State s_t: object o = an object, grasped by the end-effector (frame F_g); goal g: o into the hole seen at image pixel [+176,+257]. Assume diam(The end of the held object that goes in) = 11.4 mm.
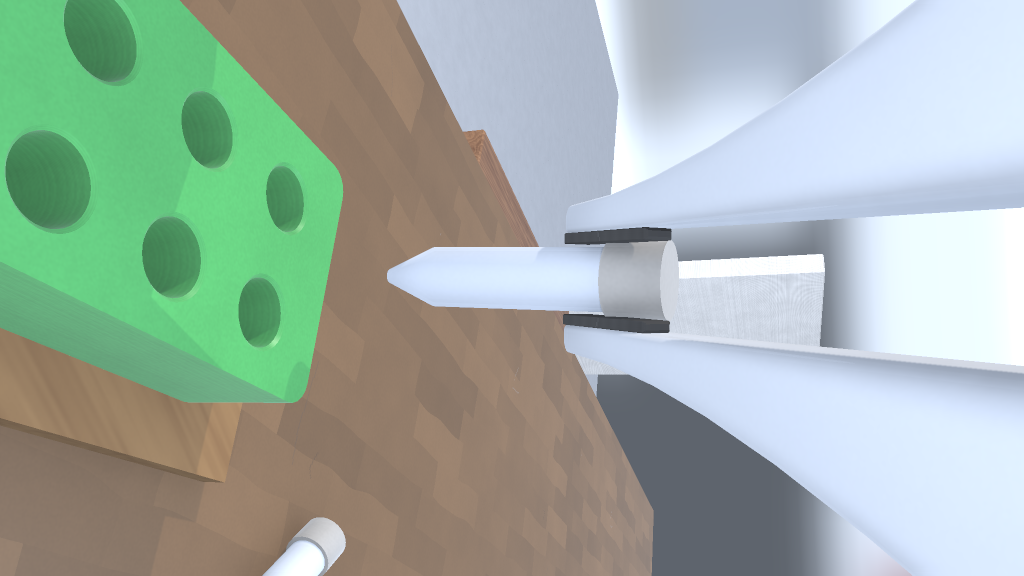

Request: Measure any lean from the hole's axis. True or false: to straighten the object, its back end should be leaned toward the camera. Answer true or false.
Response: false
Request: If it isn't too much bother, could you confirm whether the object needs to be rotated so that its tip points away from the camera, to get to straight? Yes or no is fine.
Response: No
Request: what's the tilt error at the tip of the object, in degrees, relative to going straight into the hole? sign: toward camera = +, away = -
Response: -7°
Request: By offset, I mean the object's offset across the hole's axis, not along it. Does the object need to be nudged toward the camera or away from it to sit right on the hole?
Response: Toward it
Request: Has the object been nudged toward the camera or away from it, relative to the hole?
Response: Away from it
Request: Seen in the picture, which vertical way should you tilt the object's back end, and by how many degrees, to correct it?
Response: Up, 3°
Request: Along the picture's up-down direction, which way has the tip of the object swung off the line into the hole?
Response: Upward
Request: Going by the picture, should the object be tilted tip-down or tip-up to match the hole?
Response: tip-down
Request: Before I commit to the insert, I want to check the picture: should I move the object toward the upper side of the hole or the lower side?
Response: Move it toward the upper side in the picture.
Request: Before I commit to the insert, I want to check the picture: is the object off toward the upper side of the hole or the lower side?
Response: It's off toward the lower side in the picture.
